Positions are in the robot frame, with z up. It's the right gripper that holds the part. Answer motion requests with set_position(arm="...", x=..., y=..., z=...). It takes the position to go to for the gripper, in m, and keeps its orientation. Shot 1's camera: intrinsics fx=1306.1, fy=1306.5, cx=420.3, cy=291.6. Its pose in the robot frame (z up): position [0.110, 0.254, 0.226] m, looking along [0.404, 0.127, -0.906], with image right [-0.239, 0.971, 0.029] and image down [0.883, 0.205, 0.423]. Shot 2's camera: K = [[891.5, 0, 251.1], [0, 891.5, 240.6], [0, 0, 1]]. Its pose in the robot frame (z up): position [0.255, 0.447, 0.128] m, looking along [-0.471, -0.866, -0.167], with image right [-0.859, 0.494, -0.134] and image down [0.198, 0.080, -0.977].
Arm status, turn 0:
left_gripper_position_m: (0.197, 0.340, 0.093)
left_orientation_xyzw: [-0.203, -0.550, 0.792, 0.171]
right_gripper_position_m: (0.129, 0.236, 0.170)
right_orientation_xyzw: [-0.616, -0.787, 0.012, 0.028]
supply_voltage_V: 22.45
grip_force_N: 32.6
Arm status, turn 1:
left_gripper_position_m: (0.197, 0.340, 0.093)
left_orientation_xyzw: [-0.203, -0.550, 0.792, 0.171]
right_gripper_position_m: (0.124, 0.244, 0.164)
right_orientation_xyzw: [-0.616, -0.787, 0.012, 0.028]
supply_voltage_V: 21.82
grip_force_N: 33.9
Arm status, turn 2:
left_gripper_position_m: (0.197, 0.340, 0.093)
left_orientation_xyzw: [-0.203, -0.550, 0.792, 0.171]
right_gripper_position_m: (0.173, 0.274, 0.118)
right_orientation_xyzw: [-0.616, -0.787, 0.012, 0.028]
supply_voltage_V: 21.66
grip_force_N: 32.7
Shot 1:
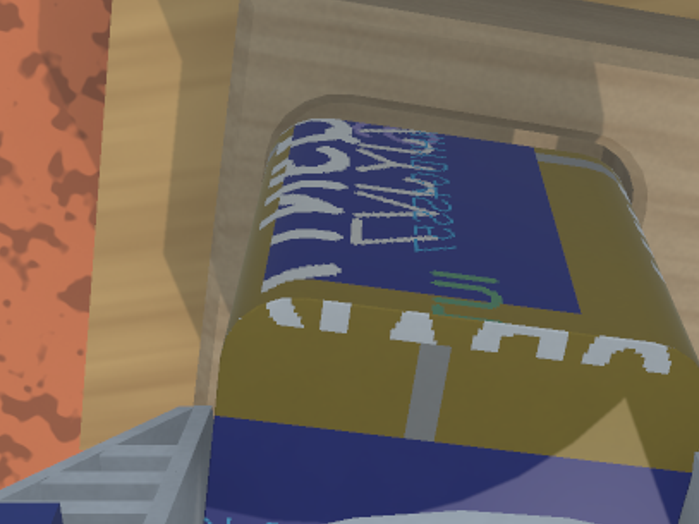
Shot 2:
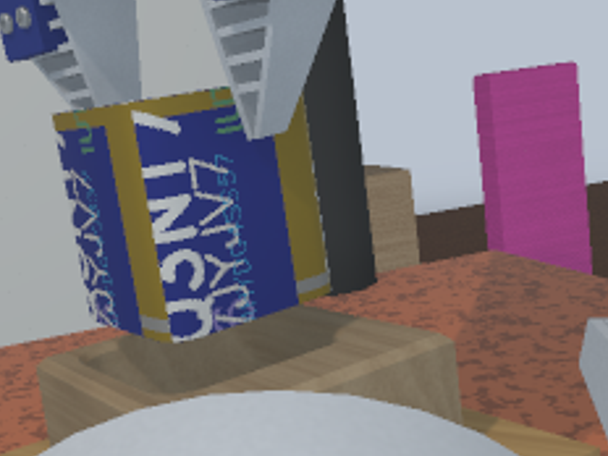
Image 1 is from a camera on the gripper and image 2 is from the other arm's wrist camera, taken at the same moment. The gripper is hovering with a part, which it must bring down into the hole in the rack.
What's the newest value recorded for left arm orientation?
[-0.203, -0.550, 0.792, 0.171]
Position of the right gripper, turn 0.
(0.129, 0.236, 0.170)
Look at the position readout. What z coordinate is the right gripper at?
0.118
